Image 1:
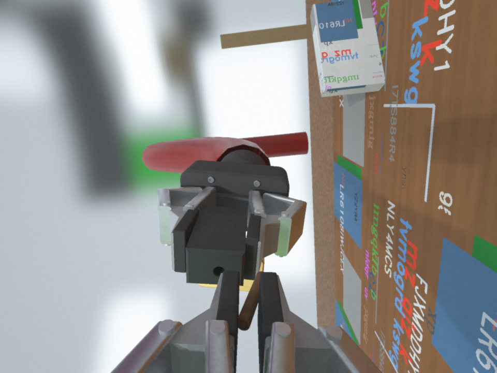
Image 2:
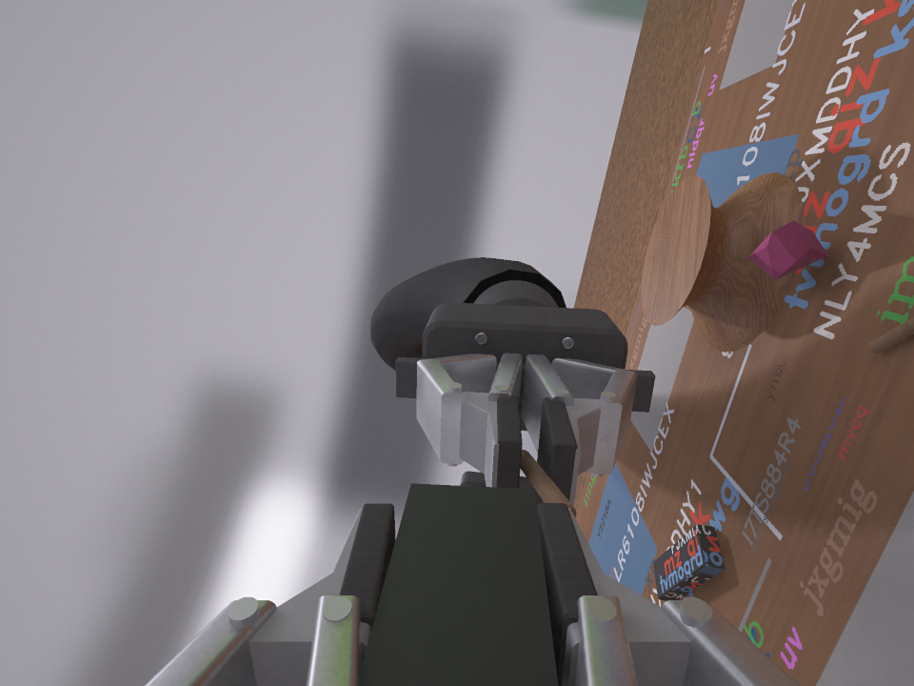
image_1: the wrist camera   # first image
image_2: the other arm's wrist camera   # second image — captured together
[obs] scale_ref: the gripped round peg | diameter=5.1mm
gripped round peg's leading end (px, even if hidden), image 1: (261,275)
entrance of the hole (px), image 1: (219,271)
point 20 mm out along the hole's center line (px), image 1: (214,302)
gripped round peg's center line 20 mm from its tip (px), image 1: (252,298)
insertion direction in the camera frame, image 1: [0.01, -0.33, 0.94]
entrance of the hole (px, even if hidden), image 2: (480,514)
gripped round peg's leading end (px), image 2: (567,515)
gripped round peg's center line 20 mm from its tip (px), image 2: (539,479)
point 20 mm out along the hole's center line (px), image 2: (482,467)
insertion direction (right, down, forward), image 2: [-0.08, 0.33, -0.94]
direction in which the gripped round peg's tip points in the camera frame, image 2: [0.16, 0.15, -0.98]
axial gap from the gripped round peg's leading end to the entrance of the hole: 1.5 mm
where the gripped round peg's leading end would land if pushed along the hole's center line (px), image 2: (568,519)
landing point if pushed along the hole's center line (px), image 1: (261,273)

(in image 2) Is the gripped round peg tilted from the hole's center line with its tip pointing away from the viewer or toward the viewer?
toward

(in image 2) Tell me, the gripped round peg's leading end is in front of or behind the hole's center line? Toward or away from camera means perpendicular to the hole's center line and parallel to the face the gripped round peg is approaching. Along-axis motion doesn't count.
behind

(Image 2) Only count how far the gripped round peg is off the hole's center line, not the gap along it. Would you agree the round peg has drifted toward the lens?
No

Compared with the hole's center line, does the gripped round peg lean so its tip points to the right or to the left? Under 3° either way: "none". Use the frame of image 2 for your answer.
right

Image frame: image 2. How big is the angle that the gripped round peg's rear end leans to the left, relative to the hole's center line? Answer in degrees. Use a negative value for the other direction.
15

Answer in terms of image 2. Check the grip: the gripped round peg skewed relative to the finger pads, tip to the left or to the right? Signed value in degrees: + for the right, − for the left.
13
